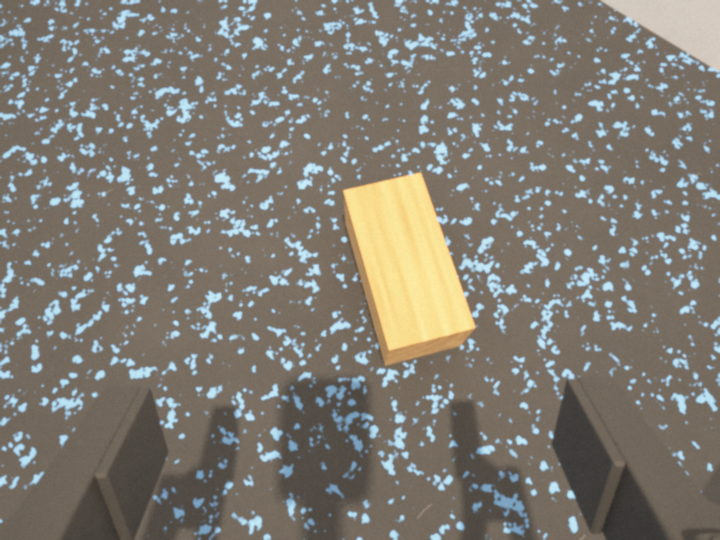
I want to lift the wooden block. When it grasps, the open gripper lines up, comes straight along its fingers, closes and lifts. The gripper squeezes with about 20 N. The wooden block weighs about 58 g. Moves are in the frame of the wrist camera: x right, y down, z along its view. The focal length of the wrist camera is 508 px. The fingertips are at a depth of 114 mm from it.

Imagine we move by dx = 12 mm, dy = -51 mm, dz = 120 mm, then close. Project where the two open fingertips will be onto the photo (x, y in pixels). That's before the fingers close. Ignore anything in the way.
[288, 231] and [482, 227]

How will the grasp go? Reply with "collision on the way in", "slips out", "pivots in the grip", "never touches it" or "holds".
holds

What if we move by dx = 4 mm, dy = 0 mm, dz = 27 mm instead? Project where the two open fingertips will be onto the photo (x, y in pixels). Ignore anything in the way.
[214, 390] and [534, 384]

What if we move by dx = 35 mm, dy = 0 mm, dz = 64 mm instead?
[332, 366] and [586, 360]

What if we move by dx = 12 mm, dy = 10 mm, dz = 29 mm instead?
[243, 426] and [559, 419]
